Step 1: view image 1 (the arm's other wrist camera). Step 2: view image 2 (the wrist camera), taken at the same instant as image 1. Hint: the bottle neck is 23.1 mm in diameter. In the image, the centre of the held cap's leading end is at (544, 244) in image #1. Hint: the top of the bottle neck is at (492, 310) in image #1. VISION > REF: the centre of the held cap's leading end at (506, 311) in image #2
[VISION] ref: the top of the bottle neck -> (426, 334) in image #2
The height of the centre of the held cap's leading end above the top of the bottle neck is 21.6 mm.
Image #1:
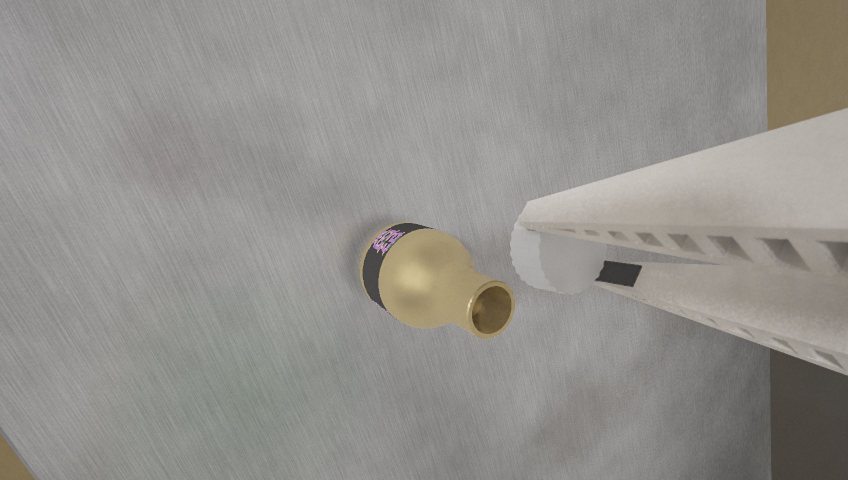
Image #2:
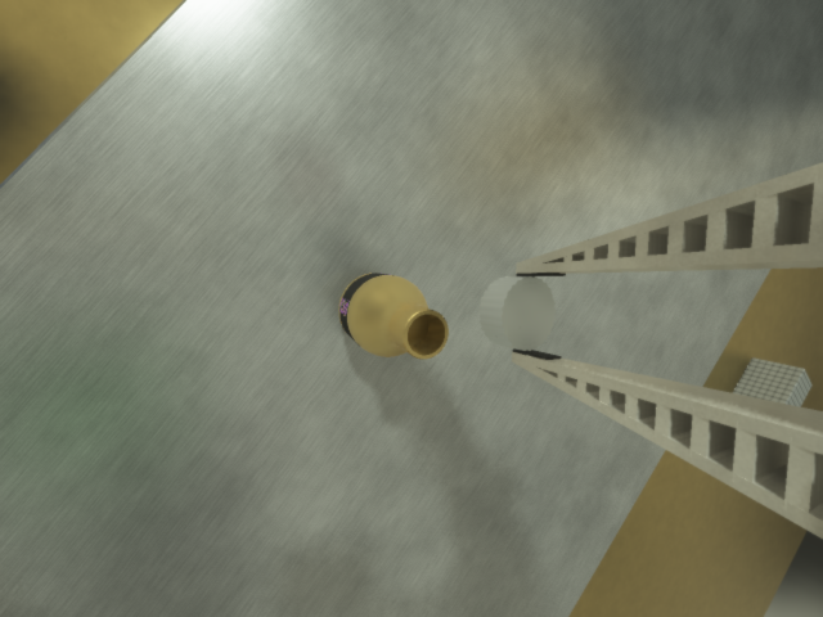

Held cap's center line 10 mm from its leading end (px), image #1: (567, 246)
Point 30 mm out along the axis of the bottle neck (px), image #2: (461, 352)
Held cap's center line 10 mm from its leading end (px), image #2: (524, 313)
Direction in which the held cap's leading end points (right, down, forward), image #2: [-0.48, -0.07, 0.88]
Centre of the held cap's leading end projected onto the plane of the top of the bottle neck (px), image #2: (476, 304)
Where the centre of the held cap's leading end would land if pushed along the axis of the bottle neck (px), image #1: (502, 234)

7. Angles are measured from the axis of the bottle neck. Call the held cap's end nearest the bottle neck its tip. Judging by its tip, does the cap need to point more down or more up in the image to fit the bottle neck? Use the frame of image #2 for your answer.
up

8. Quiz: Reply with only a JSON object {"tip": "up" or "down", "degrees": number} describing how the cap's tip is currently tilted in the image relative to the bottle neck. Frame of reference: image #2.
{"tip": "down", "degrees": 5.5}

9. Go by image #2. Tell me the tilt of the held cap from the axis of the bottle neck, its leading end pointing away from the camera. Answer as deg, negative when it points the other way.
-3.4

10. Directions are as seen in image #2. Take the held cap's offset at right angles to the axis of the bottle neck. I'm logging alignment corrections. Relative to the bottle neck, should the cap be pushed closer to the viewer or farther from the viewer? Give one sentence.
It should be pushed closer to the viewer.

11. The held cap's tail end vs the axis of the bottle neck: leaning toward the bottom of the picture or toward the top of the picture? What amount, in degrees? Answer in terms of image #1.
5.7° up

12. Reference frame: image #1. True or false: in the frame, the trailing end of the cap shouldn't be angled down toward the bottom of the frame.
False
